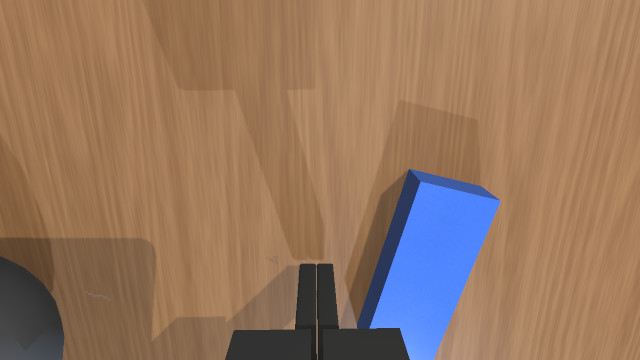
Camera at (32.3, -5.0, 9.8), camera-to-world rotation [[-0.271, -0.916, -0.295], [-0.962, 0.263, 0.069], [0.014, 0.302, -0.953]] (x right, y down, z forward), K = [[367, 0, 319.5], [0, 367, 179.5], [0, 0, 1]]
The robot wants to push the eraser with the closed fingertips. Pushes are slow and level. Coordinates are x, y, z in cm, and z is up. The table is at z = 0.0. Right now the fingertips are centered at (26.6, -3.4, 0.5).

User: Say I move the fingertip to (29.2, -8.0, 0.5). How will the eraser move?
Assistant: It slides, and turns clockwise by about 20° (seen from above).

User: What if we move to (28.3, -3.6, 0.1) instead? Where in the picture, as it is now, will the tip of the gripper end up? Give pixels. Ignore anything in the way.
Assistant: (305, 218)
